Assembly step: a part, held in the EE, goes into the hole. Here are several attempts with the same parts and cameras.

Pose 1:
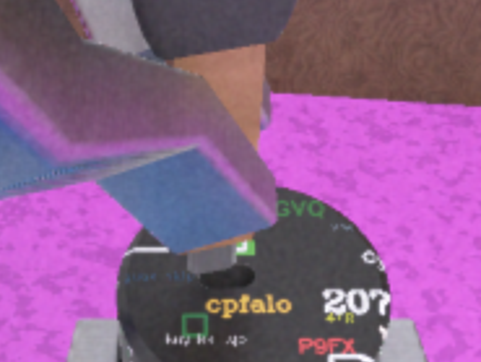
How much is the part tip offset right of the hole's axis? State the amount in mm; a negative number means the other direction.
-1.9

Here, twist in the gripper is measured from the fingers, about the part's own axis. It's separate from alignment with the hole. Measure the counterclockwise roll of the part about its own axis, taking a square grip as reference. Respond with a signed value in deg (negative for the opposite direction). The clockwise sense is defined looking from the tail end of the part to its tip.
14
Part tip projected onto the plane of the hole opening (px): [210, 276]

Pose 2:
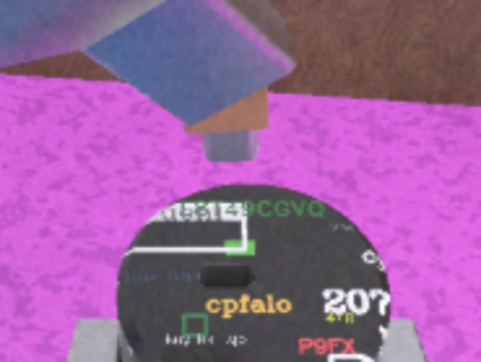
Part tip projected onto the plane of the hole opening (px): [226, 262]

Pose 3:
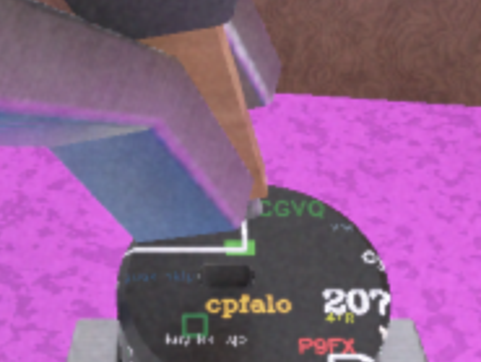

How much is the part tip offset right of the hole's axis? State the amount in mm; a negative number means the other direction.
0.9

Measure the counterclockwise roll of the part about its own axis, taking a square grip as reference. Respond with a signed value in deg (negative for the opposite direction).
13
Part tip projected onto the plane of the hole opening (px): [235, 251]

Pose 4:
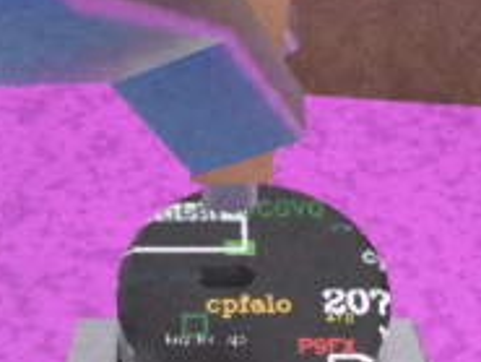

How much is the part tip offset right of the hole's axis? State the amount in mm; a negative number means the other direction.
-0.1

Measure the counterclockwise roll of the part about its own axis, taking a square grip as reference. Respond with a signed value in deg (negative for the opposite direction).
0
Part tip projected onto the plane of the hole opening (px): [225, 276]

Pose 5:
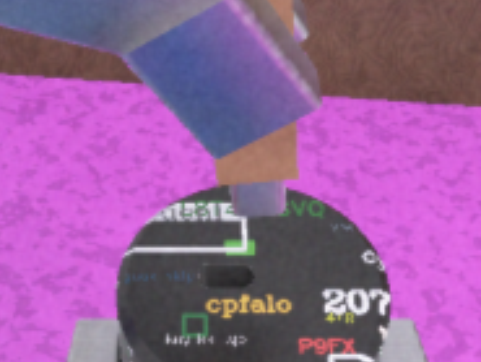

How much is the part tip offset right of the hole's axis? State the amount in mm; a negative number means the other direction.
3.3

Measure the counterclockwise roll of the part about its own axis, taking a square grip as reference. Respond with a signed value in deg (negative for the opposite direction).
0
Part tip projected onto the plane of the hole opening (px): [253, 276]

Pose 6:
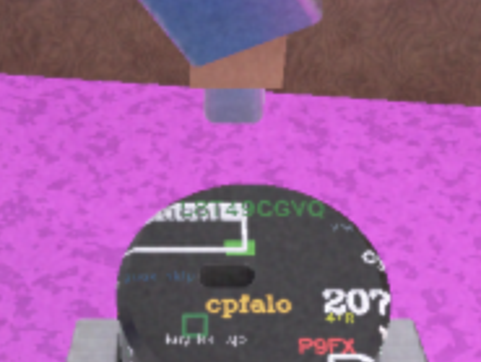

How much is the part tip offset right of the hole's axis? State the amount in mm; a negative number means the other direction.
0.0
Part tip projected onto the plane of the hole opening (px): [226, 275]

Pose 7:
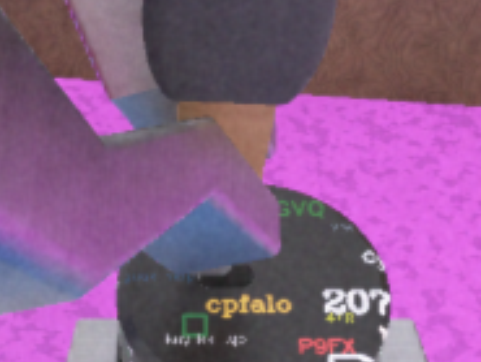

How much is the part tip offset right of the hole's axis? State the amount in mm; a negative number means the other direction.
-2.5

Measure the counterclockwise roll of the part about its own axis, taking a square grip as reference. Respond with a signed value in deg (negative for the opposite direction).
0
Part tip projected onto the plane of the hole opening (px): [205, 274]

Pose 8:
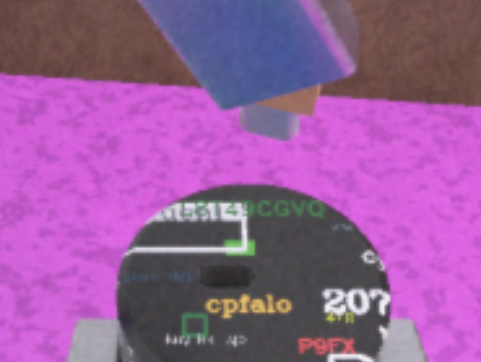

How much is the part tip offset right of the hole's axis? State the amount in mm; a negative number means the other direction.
3.5
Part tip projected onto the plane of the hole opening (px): [255, 283]
